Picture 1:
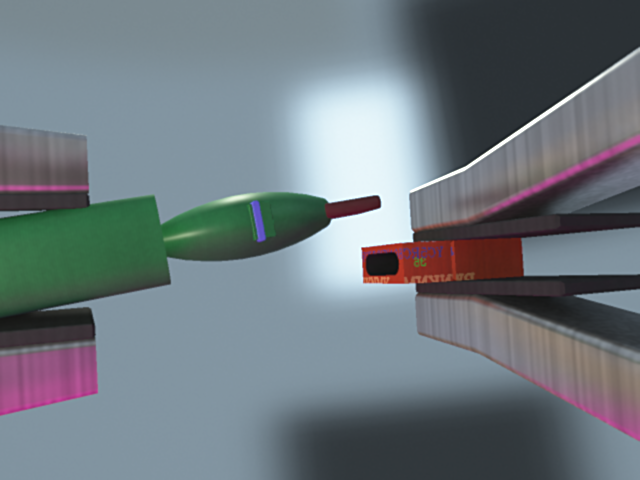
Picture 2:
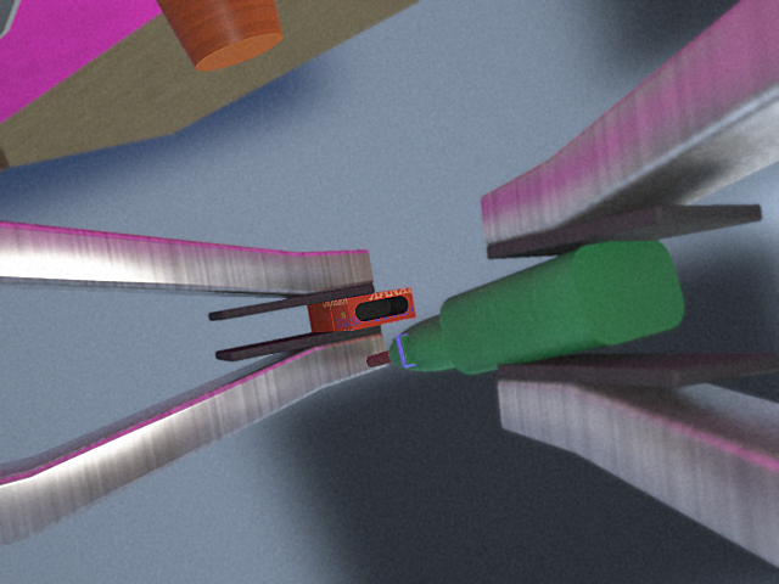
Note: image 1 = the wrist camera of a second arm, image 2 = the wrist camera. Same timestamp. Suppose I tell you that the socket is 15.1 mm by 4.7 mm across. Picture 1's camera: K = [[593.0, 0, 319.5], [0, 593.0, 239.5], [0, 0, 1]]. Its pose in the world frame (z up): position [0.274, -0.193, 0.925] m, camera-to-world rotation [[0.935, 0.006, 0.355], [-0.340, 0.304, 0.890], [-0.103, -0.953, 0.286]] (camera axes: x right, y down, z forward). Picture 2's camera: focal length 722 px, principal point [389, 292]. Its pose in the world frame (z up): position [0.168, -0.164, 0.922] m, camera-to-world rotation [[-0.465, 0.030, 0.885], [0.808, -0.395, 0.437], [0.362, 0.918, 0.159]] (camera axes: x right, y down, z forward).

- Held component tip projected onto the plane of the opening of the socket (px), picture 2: [382, 357]
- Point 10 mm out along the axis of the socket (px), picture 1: [336, 266]
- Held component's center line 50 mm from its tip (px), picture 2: [520, 319]
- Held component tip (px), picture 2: [388, 357]
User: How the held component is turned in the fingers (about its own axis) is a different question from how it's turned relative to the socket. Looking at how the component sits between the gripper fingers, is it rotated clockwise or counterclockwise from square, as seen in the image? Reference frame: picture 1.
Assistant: Counterclockwise
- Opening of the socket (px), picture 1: [381, 264]
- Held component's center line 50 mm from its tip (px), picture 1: [110, 250]
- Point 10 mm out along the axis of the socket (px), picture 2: [400, 306]
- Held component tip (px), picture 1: [369, 204]
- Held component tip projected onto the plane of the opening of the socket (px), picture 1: [382, 204]
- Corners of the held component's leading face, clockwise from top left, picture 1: [357, 201], [379, 194], [382, 208], [360, 214]
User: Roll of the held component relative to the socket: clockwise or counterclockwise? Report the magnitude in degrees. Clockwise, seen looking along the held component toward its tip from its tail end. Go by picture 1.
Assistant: Counterclockwise, 0.1 degrees
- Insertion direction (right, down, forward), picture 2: [-0.45, 0.07, 0.89]
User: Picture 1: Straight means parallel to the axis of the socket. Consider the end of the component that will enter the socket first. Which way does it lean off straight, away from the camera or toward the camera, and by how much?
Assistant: Toward the camera, 4.9°
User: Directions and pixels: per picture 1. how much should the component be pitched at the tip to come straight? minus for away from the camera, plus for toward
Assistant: -4.9°
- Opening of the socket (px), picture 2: [382, 308]
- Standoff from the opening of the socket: 3.0 mm
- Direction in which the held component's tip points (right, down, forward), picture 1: [0.94, -0.18, 0.28]
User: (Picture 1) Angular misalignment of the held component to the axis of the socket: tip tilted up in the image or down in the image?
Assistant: Up
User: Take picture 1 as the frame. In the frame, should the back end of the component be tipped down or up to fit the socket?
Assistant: up
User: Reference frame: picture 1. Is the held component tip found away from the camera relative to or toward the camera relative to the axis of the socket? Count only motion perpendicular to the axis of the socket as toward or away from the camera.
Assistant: Toward
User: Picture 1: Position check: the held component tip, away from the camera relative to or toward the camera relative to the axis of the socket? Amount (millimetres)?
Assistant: Toward, 1.5 mm
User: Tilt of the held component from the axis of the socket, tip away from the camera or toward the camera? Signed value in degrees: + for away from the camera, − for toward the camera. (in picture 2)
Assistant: -4.0
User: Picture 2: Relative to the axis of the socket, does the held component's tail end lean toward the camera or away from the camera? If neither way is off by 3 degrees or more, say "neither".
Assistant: Away
